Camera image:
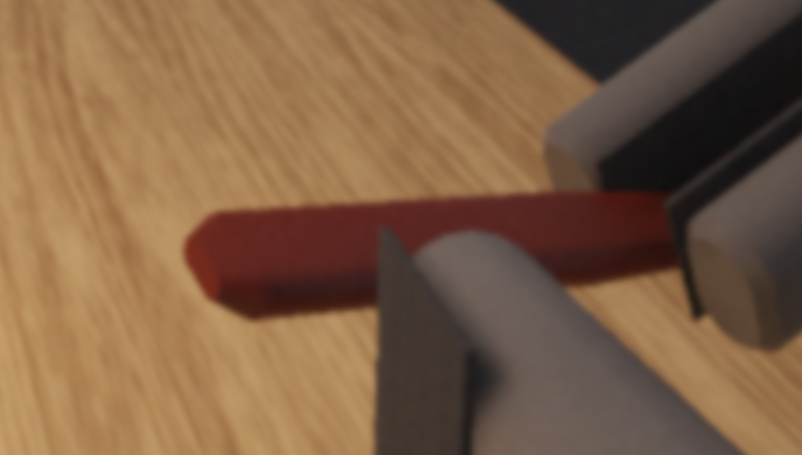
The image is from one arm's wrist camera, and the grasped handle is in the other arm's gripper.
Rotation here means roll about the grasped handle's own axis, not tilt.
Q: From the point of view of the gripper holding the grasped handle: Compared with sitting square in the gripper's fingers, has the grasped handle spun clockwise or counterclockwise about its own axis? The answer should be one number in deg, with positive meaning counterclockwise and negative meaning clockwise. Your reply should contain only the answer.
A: +15.1
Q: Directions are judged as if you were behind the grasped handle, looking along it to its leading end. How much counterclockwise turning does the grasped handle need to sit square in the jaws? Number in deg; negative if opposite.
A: -15.1
